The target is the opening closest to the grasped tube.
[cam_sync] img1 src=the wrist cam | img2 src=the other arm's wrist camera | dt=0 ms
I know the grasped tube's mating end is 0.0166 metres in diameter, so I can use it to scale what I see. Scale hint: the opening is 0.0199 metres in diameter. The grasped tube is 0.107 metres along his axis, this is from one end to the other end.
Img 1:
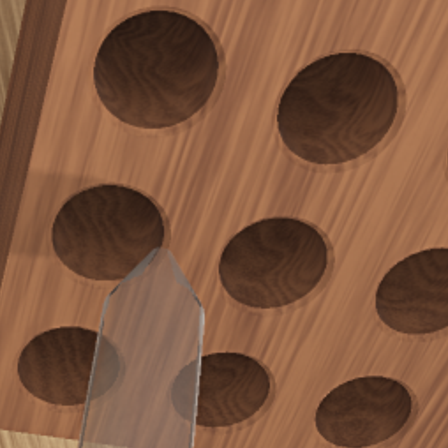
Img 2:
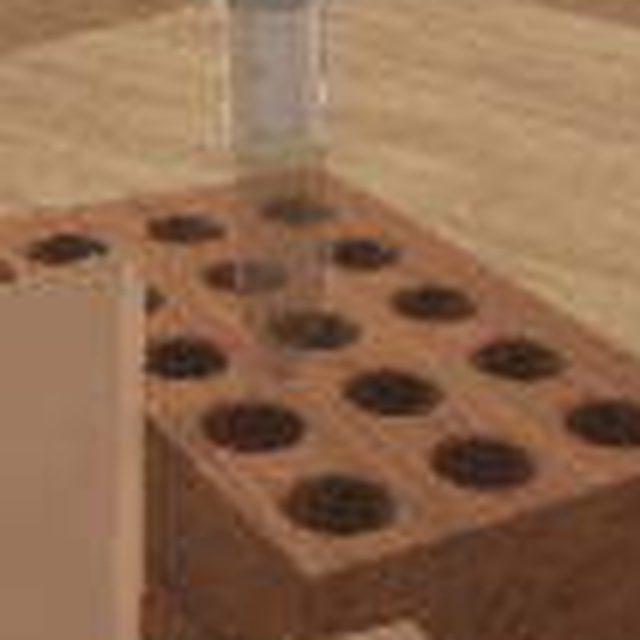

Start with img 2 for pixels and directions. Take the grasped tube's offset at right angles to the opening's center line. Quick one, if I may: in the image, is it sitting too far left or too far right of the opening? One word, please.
right
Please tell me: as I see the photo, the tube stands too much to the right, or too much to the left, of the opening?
Too much to the right
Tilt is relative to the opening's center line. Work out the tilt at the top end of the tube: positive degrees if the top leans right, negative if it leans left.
-3.5°
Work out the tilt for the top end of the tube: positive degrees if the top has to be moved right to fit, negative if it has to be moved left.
+3.5°
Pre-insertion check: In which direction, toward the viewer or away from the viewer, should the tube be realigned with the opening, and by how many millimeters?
Toward the viewer, 6.5 mm
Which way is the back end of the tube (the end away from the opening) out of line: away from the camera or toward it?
Toward it
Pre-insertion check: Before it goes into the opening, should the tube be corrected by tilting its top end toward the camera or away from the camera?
Its top end should be tilted 11.0° away from the camera.
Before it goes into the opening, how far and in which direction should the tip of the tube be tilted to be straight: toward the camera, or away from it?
11.0° toward the camera
